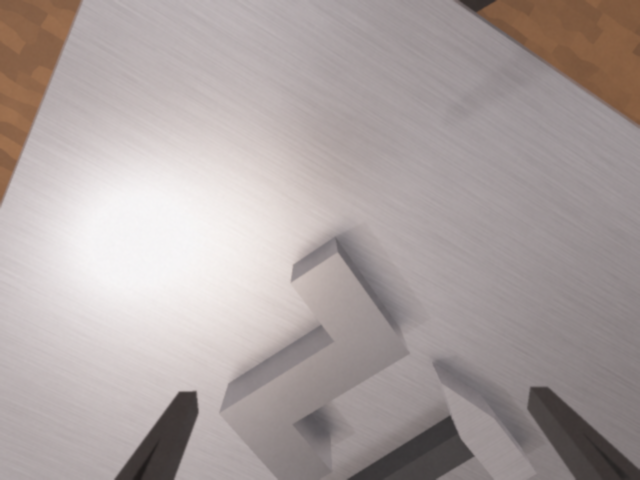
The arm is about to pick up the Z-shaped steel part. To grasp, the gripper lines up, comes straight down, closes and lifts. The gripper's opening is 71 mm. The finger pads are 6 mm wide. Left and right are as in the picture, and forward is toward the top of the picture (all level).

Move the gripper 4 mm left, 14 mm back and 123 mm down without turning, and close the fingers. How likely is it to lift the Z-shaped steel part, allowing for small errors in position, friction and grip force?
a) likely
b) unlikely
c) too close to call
b
